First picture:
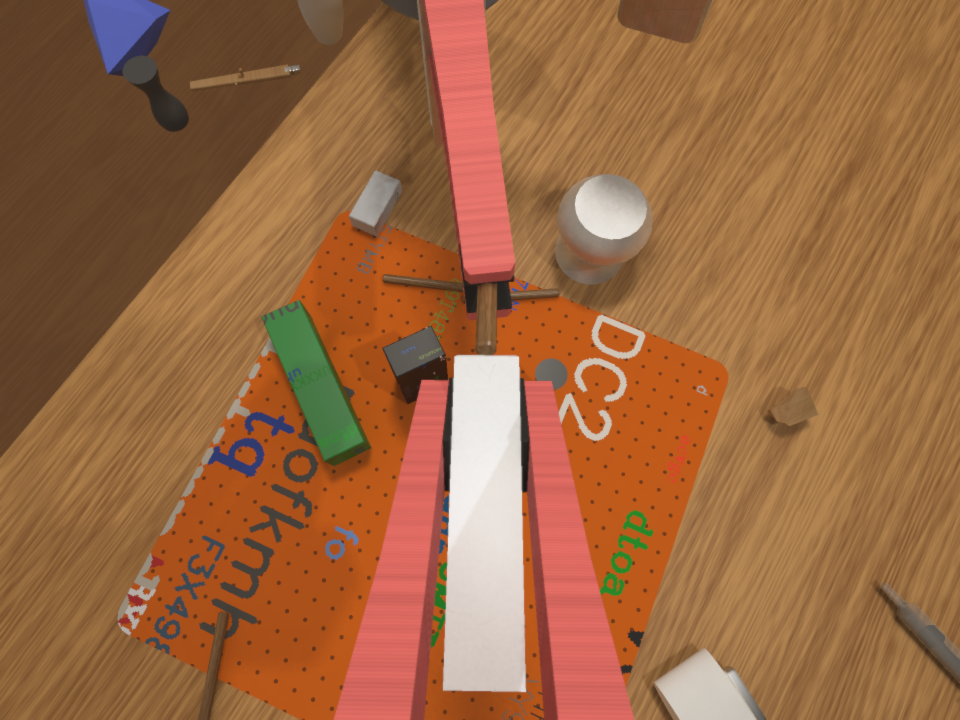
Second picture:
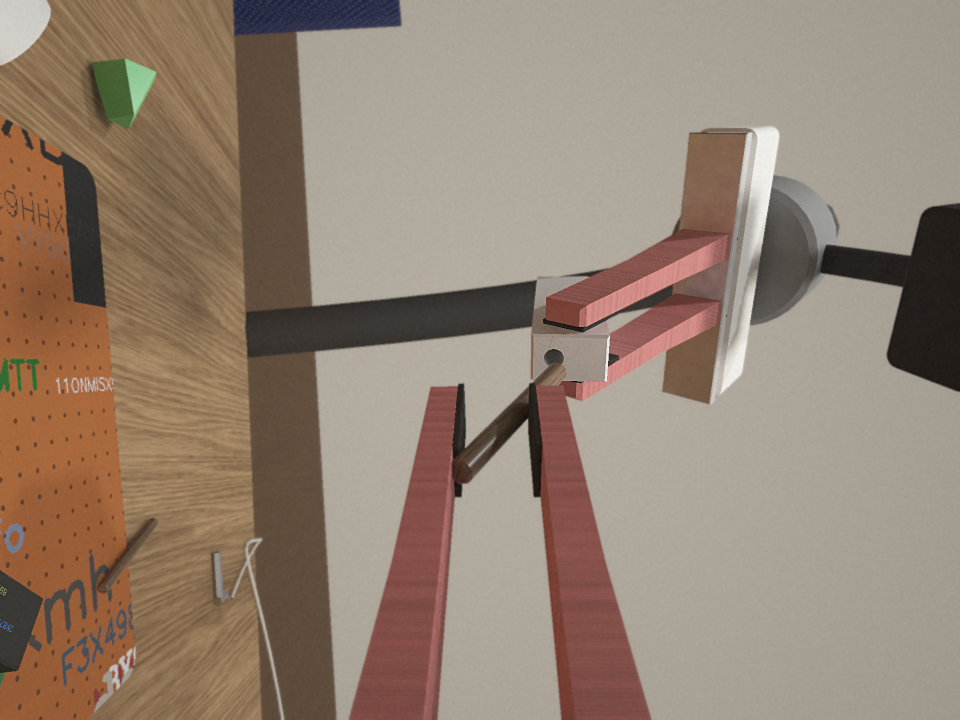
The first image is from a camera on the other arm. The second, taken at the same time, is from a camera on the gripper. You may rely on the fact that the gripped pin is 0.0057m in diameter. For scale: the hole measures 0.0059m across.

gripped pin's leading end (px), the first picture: x=485, y=350
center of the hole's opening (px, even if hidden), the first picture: x=486, y=383
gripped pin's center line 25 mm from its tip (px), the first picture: x=487, y=293
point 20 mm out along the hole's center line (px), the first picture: x=487, y=316
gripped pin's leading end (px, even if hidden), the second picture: x=557, y=371
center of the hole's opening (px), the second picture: x=553, y=358
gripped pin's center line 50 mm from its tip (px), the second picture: x=480, y=451
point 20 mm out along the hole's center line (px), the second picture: x=553, y=385
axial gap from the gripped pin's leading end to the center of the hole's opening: 8.9 mm
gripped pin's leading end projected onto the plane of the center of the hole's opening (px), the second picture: x=557, y=359
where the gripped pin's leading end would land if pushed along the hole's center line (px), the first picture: x=485, y=381
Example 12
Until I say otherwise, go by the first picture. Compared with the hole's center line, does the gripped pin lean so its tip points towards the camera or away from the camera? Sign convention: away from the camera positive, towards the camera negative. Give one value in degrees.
-19.8
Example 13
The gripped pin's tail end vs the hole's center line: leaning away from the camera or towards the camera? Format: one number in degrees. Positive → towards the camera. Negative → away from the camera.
-19.8
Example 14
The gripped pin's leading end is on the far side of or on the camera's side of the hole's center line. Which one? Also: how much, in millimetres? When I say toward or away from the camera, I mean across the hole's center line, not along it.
camera's side, 1.2 mm
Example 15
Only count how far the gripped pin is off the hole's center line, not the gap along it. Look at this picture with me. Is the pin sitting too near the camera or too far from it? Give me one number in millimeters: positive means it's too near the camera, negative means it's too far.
+1.2 mm
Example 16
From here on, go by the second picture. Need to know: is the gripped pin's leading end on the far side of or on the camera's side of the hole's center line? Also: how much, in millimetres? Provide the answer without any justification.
far side, 0.4 mm
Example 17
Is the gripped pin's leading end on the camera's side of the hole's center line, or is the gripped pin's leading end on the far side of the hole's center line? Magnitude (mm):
far side, 0.4 mm
